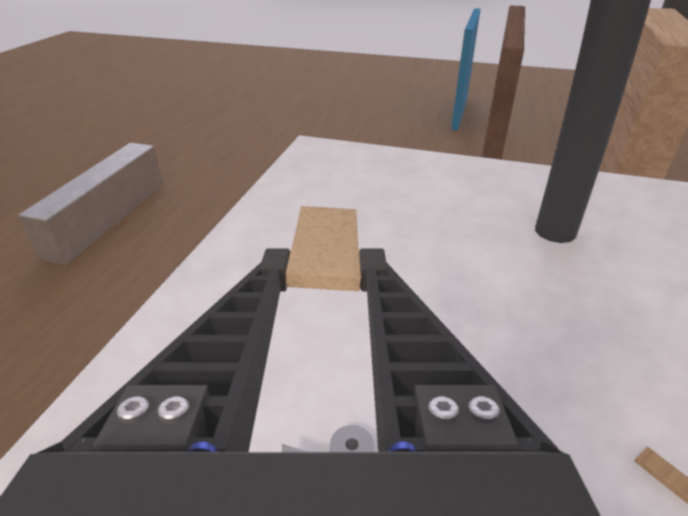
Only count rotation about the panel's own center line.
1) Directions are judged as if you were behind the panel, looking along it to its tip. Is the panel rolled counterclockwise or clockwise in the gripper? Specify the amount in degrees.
4° clockwise
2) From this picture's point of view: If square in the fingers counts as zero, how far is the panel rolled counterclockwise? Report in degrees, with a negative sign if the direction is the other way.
-4
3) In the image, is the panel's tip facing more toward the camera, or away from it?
Away
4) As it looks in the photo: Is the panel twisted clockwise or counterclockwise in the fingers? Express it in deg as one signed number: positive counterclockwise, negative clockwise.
-4
